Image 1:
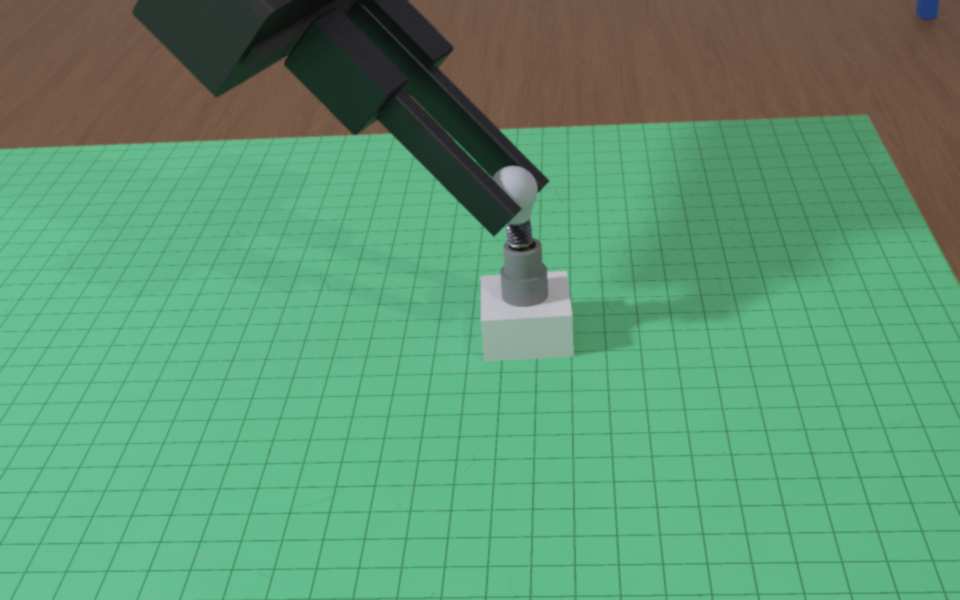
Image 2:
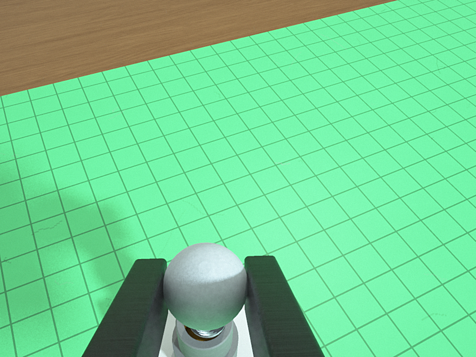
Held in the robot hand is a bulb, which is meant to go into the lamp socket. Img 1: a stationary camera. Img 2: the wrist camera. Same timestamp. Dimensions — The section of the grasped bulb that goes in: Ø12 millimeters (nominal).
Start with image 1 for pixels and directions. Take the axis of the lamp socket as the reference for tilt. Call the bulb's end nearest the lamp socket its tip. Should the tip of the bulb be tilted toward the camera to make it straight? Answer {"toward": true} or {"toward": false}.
{"toward": false}
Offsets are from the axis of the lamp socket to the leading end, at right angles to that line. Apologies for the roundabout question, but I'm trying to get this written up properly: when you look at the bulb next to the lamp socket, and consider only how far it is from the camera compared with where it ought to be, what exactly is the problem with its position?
It's too close to the camera
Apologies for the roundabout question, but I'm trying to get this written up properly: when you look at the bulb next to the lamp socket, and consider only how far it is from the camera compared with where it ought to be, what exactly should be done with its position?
Move it farther from the camera
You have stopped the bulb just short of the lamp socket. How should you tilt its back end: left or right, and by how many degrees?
Right, 5°
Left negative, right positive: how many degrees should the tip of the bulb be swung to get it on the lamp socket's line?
-5°
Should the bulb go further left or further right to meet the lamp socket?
right
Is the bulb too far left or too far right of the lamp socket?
left
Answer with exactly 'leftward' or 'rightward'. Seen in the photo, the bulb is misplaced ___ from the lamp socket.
leftward
